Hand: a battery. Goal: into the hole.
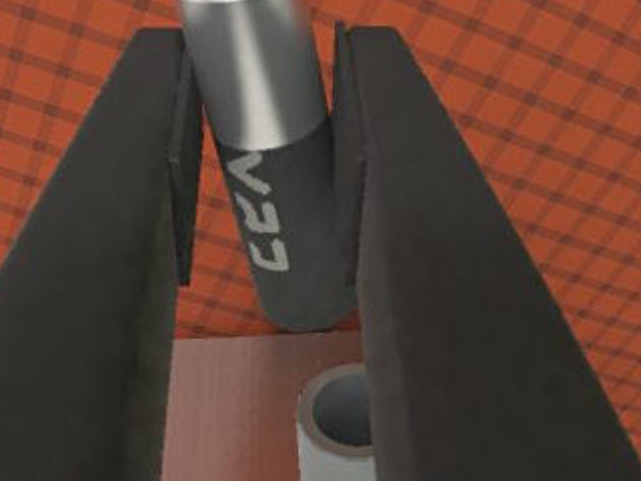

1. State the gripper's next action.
Tilt the battery's back end 7 degrees right, pivoting on its tip. Shift the battery 6.8 mm right. Then slide it straight in.

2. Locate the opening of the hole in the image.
(358, 409)

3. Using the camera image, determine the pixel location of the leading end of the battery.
(310, 295)

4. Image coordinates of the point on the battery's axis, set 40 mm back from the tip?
(252, 47)

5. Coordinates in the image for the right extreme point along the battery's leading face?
(360, 289)

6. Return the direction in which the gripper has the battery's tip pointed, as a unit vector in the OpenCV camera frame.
[0.20, 0.81, 0.55]

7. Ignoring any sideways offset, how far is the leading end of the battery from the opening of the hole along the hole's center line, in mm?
27.1 mm

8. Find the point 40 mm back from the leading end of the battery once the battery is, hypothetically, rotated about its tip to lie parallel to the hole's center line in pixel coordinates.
(296, 44)

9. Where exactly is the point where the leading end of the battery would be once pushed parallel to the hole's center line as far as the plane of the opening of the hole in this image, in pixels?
(315, 410)
